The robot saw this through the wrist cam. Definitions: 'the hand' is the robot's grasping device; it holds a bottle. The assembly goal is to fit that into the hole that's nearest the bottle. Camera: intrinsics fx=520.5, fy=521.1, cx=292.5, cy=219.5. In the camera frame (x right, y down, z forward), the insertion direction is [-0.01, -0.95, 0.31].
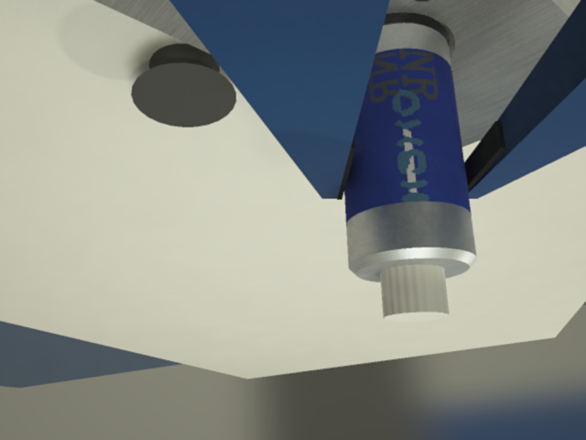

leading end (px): (391, 54)
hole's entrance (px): (390, 55)
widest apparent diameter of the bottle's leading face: 98 px
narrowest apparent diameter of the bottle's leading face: 58 px
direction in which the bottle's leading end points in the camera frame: [-0.02, -0.95, 0.32]
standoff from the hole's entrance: 1.2 mm
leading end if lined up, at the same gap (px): (390, 58)
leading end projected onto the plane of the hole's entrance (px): (391, 51)

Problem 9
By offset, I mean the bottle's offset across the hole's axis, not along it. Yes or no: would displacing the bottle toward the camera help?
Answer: No
